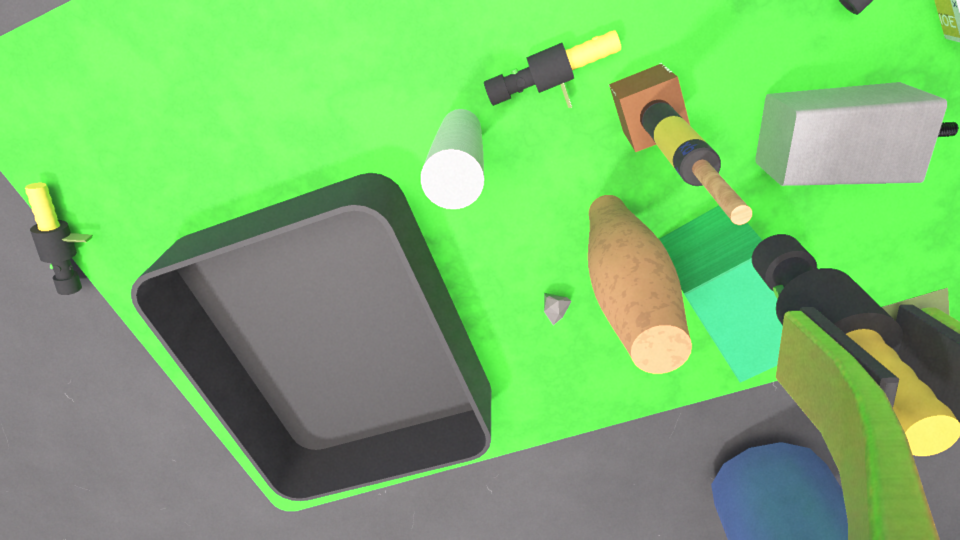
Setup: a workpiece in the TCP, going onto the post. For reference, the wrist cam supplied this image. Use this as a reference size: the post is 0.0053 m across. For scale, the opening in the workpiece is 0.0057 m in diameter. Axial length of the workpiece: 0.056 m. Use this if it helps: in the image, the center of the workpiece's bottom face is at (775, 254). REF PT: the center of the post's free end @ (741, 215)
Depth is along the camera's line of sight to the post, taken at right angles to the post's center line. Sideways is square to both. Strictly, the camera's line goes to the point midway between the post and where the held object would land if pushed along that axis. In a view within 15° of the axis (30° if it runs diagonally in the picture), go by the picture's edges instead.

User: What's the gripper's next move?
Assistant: It's lined up and straight, so guide it straight on.
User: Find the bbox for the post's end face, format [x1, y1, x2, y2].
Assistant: [730, 205, 752, 224]
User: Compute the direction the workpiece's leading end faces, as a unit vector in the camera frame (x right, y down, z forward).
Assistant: [0.02, -0.49, 0.87]
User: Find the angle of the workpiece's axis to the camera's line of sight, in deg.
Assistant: 36°
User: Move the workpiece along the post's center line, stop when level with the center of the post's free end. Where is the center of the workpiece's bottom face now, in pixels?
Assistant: (741, 215)
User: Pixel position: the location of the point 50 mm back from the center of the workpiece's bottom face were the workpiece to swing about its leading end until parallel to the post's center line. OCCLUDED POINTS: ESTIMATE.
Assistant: (908, 409)
